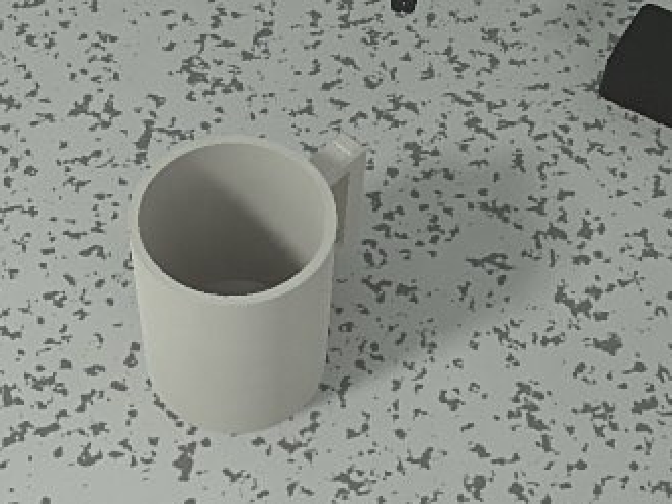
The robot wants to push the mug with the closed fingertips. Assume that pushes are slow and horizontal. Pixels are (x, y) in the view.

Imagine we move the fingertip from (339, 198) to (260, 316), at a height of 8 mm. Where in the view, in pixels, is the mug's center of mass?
(246, 288)

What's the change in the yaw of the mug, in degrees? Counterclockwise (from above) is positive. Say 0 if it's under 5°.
0
